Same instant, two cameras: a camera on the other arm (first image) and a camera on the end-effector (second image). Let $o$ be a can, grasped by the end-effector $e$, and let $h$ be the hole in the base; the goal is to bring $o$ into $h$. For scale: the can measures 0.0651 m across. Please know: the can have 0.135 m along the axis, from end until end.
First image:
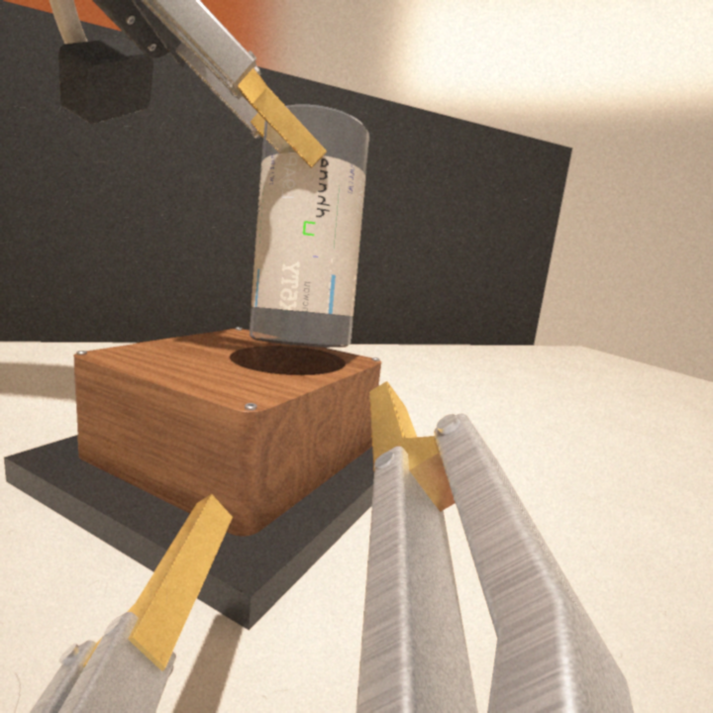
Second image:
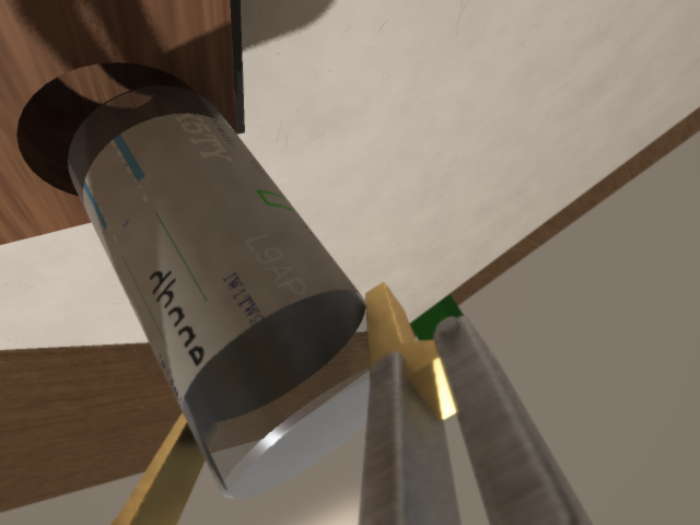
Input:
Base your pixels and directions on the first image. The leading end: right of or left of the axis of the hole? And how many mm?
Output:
7 mm right
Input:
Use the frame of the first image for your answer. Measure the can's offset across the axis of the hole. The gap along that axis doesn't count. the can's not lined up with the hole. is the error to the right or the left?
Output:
to the right
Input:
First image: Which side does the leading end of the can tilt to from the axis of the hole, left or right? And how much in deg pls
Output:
1° left
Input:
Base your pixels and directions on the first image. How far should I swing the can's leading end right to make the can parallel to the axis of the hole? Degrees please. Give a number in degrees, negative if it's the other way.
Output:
1
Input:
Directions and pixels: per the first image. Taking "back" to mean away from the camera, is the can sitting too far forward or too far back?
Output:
too far back
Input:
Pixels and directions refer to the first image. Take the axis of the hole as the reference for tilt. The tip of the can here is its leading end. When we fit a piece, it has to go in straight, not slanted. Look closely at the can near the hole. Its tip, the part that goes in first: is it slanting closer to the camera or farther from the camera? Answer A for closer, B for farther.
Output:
A
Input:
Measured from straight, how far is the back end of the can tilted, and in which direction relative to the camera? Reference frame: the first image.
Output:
9°, away from the camera
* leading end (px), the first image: x=300, y=342
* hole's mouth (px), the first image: x=288, y=358
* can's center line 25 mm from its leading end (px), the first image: x=303, y=304
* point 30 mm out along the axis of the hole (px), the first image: x=291, y=312
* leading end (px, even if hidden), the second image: x=154, y=153
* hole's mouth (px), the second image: x=123, y=140
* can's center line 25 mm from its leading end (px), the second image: x=177, y=192
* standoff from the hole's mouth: 10 mm
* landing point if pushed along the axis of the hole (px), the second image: x=148, y=138
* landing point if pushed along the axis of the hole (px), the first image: x=299, y=356
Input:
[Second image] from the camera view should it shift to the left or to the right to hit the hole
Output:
to the left
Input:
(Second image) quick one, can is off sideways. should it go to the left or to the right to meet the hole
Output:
to the left
